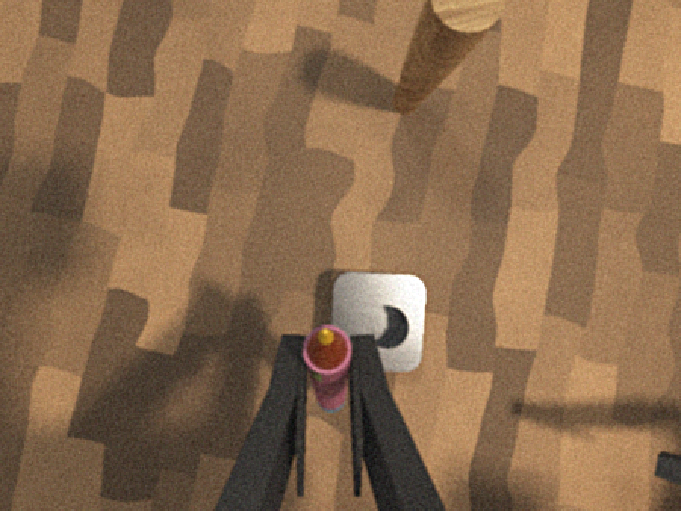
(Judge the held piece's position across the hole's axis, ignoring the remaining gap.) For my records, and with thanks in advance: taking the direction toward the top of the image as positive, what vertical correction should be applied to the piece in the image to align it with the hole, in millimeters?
+25 mm

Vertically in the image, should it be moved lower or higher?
Higher

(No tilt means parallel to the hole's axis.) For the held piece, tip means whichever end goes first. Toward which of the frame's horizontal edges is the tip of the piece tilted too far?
Toward the bottom edge

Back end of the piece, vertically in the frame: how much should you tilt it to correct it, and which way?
19°, down

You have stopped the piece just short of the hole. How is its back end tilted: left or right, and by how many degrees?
Left, 2°

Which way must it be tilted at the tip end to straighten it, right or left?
left

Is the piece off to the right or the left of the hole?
It's off to the left.
